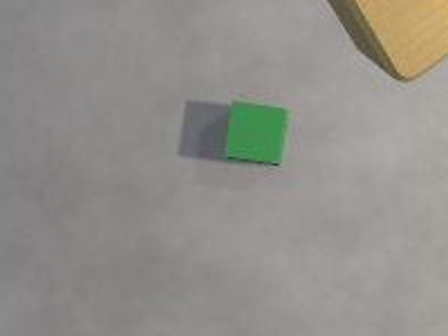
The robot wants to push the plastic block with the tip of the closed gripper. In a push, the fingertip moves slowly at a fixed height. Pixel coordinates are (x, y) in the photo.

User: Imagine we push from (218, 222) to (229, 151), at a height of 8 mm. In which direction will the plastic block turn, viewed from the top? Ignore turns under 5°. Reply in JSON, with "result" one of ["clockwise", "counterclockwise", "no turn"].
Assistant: {"result": "clockwise"}
